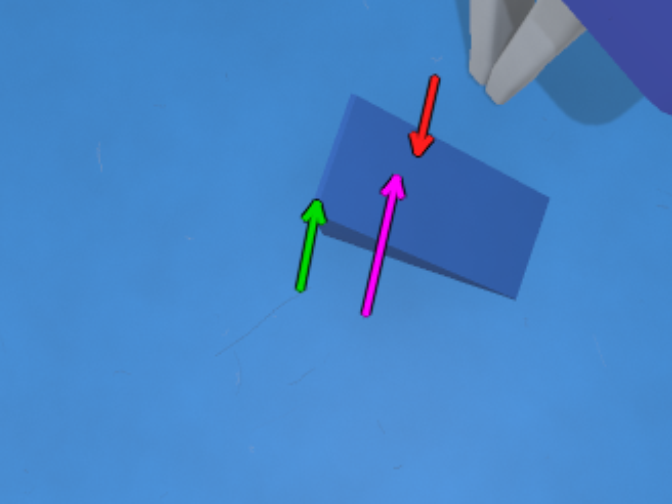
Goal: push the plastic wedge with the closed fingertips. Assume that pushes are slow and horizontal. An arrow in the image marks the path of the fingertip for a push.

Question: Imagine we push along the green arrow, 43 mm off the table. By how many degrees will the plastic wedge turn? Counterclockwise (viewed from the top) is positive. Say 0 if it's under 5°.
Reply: -18
